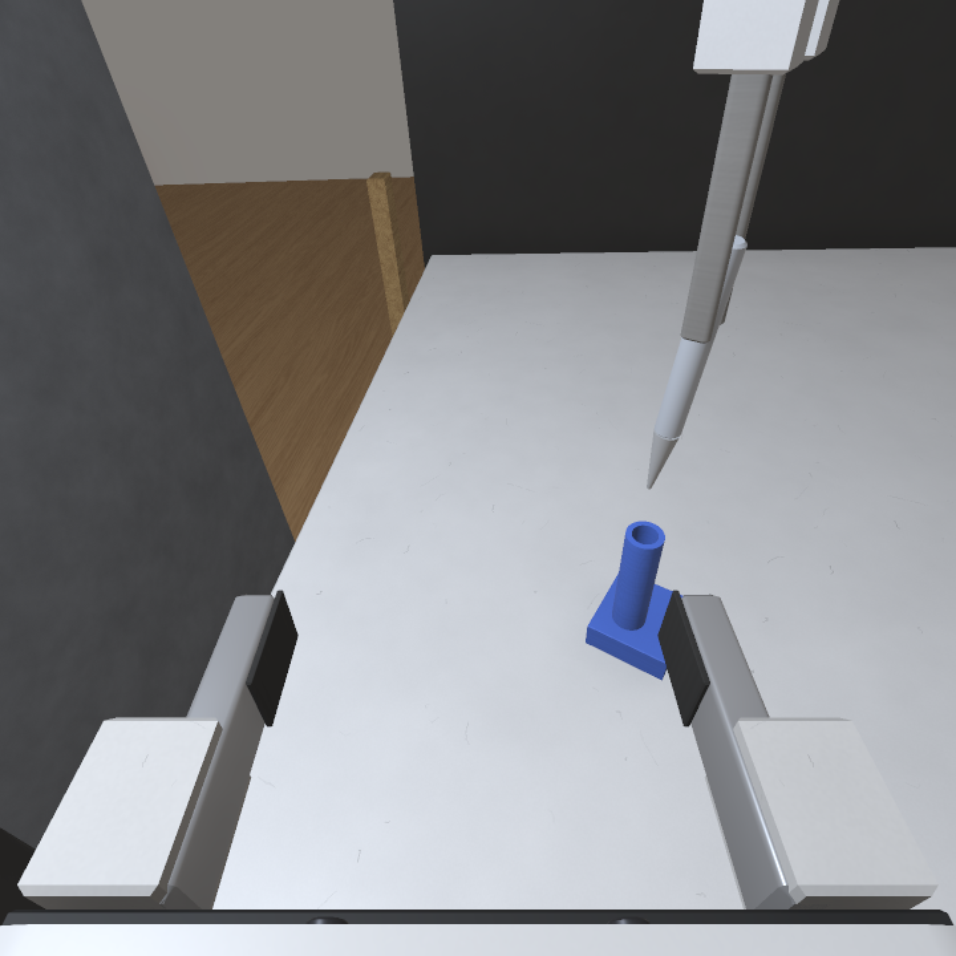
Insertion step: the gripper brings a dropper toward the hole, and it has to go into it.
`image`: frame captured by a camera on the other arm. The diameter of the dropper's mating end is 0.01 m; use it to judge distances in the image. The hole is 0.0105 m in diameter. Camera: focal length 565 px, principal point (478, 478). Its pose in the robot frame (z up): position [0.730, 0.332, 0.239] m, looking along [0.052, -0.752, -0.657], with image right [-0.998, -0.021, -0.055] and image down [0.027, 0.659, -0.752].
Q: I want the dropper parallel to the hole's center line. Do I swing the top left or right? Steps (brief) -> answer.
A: Leading end at (649, 487)
50 mm back along its center line: (681, 388)
If it were straight, that would be at (669, 384)
The difference has a component of 13.0 px right
At about 2.93 px/mm, that's 13.0 / 2.93 = 4.4 mm
Its top leans asin(4.4 / 50) = 5° that way, so its leading end points left
So: left

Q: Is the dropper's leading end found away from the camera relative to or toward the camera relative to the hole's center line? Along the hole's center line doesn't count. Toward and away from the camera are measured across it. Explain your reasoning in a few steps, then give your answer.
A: Leading end at (649, 487), hole at (645, 534)
Gap along the axis ≈ 7.6 mm
Pushed straight in, it lands at (646, 500)
Its miss has a component of 33.6 px away from the camera
Scale that way ≈ 1.68 px/mm
Offset = 33.6 / 1.68 = 20.0 mm
So: away

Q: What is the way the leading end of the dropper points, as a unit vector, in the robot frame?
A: [0.08, -0.05, -1.00]

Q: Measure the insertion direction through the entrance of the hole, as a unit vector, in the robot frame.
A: [0.00, 0.00, -1.00]

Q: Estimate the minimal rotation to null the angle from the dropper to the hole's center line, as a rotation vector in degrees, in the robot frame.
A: [3, 4, 0]

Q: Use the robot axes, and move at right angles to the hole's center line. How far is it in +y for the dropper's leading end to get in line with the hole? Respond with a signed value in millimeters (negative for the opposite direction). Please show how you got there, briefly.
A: Move right ≈ 2.1 mm, along [-0.95, 0.32, 0.00]
Move away from the camera ≈ -20.0 mm, along [-0.32, -0.95, 0.00]
y: 2.1 × 0.32 + -20.0 × -0.95 = 19.7 mm
So: 19.7

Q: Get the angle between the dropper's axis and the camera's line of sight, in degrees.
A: 48°
